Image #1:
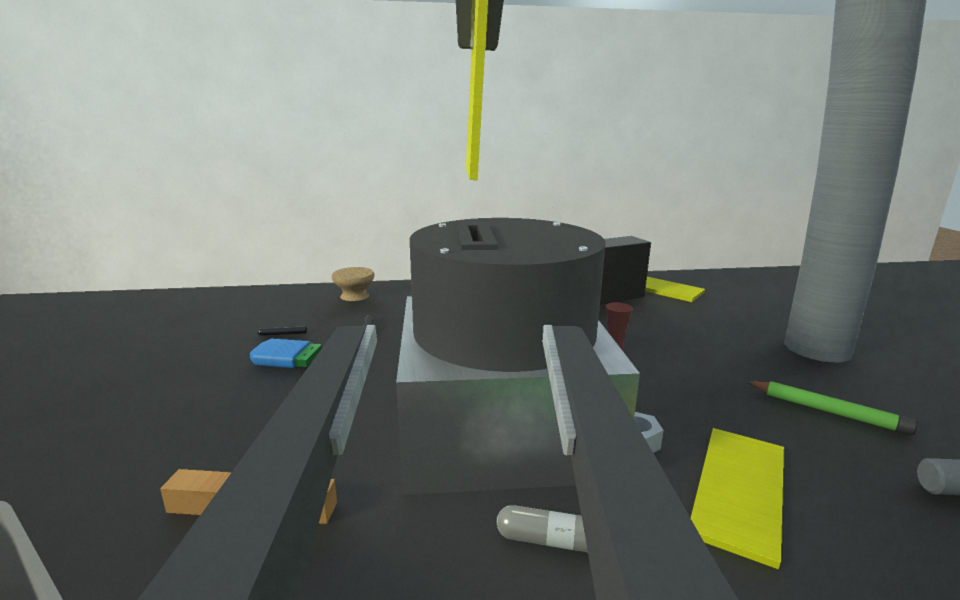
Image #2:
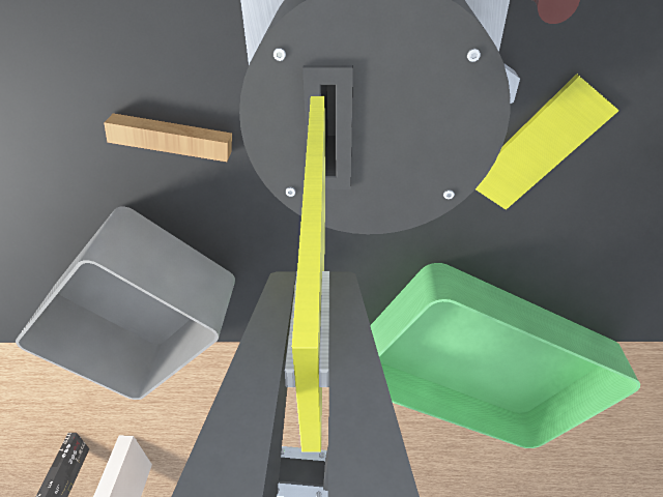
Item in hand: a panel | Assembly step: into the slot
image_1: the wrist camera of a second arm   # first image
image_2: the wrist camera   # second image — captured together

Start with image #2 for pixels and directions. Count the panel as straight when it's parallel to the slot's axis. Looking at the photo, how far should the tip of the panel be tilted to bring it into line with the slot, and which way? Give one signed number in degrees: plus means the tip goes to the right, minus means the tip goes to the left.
3.1°
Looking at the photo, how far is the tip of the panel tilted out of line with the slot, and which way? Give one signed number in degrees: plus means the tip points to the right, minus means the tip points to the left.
-3.1°
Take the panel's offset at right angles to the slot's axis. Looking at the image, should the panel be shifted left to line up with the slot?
No
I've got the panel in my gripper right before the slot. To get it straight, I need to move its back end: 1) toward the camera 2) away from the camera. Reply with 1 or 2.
1
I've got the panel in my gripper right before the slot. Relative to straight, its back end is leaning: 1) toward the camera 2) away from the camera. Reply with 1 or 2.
2
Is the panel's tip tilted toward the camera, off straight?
Yes.
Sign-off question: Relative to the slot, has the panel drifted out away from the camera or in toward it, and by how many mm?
In toward the camera, 9.0 mm
